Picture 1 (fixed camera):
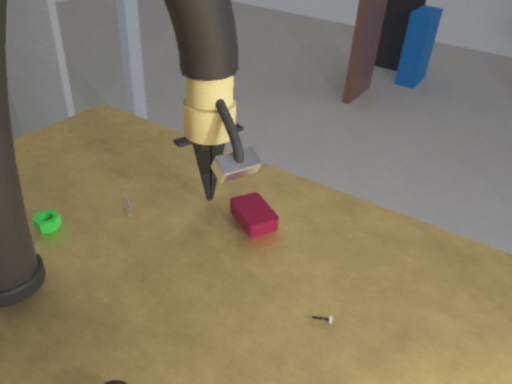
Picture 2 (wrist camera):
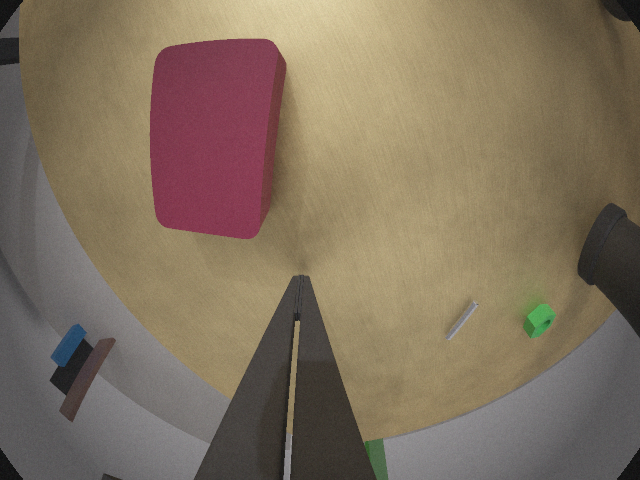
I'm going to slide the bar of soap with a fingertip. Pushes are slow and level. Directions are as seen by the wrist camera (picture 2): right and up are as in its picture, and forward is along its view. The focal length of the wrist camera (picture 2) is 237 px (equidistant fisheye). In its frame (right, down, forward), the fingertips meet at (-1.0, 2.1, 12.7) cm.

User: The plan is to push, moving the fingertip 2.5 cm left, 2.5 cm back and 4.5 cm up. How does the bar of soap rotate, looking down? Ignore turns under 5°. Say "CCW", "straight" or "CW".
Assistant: straight

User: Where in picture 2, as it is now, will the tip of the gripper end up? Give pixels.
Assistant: (242, 188)
